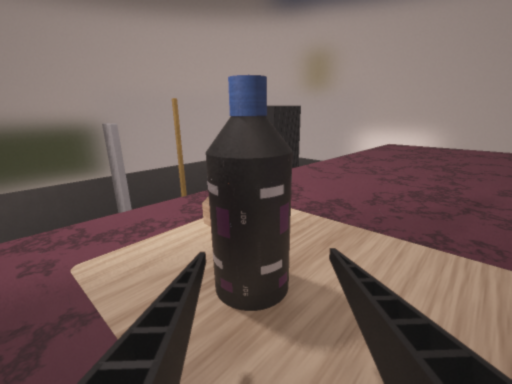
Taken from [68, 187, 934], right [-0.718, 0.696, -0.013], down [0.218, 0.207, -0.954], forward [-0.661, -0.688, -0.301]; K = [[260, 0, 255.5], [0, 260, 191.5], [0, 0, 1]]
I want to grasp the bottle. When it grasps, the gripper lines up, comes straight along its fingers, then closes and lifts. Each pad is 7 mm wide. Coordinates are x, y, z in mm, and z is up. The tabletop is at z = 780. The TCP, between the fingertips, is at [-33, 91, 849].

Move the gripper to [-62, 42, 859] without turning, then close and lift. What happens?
It's held firmly, and lifts cleanly.

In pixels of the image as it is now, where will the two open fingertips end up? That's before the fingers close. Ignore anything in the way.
[201, 208] and [294, 206]

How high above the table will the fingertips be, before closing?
79 mm

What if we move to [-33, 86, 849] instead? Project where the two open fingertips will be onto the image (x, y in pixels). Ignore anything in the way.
[201, 253] and [321, 250]

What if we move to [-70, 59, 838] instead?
[223, 236] and [317, 234]

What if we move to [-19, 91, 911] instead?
[172, 158] and [322, 155]

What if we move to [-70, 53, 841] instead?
[218, 230] and [311, 228]
